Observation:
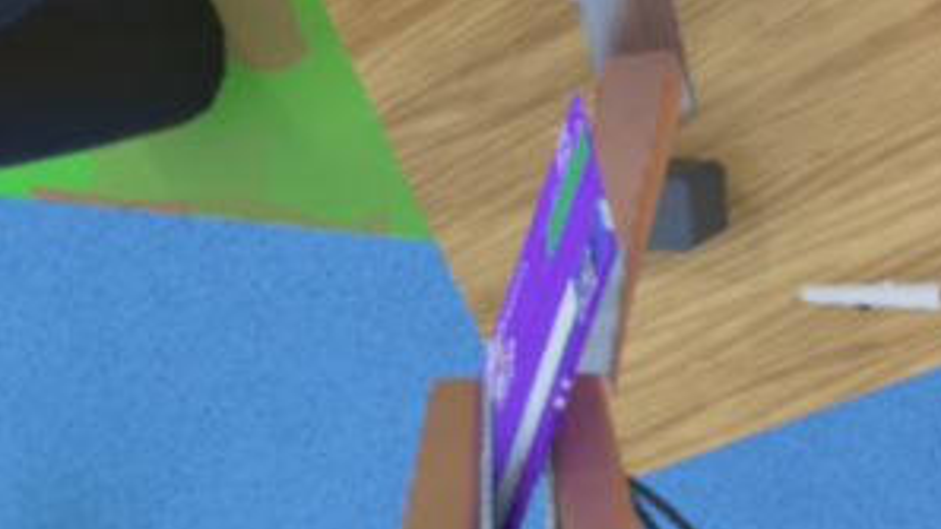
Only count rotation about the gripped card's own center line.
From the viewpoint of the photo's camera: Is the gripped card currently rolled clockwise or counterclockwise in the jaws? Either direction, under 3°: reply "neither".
Clockwise
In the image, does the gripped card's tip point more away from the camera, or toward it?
Away
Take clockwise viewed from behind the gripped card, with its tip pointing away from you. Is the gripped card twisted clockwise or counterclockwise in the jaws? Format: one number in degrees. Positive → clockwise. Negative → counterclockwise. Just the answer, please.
20
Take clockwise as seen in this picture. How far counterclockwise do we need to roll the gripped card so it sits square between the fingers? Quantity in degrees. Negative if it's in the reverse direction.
20
